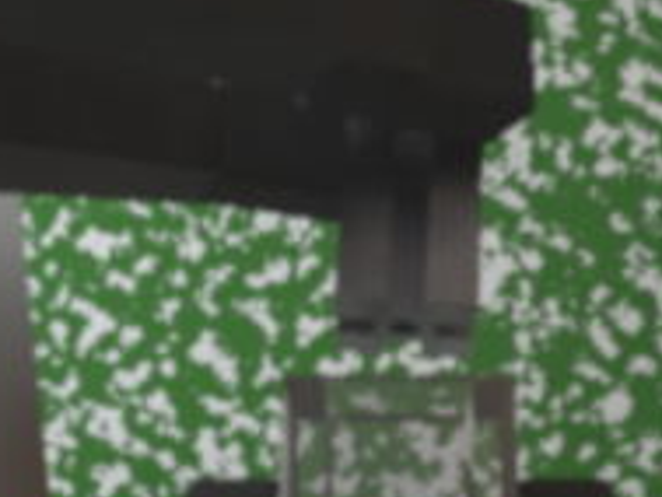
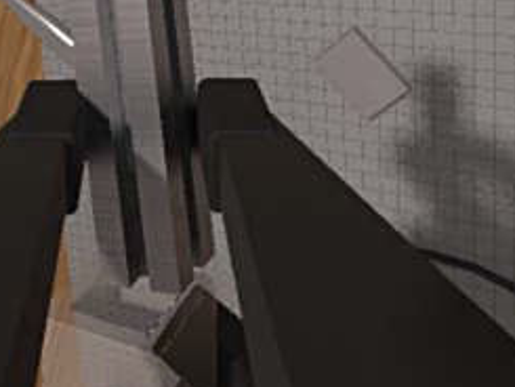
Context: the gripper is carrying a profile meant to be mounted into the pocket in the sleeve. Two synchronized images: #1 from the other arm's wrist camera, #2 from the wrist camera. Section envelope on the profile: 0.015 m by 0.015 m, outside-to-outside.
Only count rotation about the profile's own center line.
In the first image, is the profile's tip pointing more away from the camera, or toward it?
Toward

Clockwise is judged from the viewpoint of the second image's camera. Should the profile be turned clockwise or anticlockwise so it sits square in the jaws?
Anticlockwise

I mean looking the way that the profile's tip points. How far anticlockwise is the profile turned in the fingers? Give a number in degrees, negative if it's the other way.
-28
